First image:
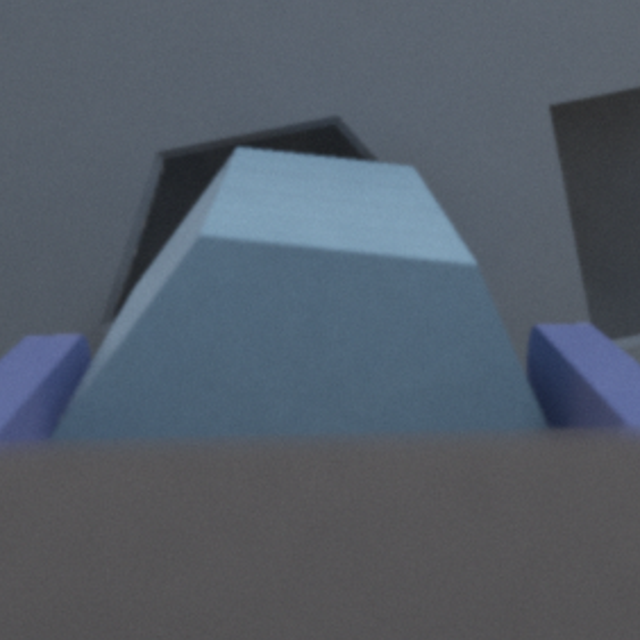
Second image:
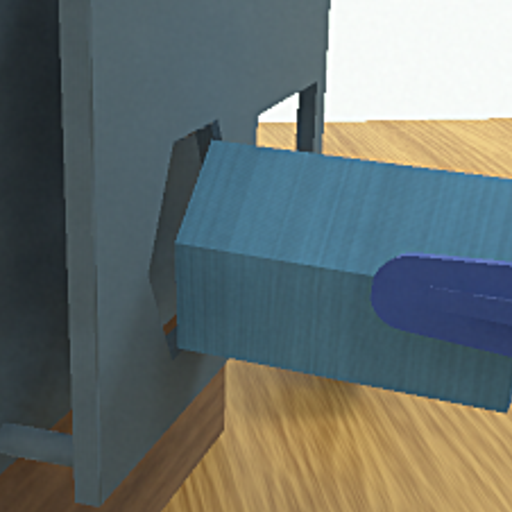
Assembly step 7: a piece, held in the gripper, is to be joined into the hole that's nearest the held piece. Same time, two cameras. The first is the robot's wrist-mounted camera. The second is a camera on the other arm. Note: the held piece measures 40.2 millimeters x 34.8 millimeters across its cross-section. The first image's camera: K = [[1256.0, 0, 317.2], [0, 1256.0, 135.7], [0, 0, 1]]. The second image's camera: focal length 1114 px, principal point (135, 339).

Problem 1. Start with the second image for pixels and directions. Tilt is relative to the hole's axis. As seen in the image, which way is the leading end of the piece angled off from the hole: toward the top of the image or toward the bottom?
top
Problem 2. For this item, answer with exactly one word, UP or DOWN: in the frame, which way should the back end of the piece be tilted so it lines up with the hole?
UP
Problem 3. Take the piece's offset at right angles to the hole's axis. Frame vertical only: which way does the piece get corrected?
Toward the top
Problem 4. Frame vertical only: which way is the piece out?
Toward the bottom
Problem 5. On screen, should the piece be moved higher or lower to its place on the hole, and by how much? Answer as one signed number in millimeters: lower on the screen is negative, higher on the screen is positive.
+1 mm
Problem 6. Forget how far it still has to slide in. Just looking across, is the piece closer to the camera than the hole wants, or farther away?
farther away
